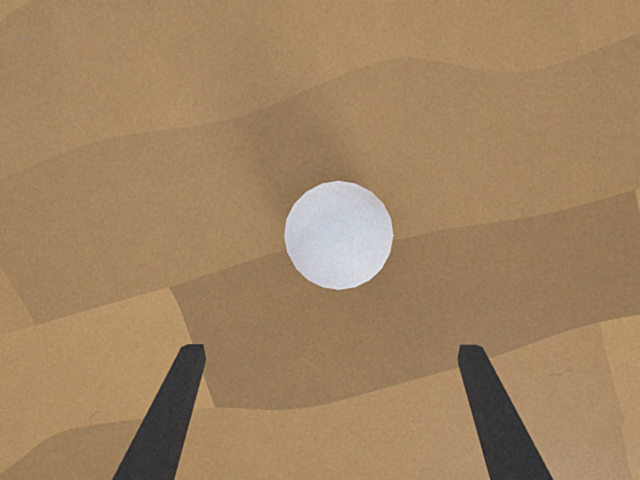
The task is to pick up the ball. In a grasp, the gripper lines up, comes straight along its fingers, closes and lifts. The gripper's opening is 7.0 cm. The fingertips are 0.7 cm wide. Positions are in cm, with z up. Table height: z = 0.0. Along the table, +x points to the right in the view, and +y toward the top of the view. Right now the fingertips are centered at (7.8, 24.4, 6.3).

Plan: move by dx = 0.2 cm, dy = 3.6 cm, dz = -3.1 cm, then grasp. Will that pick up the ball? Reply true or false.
false

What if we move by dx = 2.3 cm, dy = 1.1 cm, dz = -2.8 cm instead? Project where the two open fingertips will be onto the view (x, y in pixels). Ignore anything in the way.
(293, 282) and (509, 282)

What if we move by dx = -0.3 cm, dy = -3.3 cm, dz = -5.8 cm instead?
(236, 363) and (409, 364)
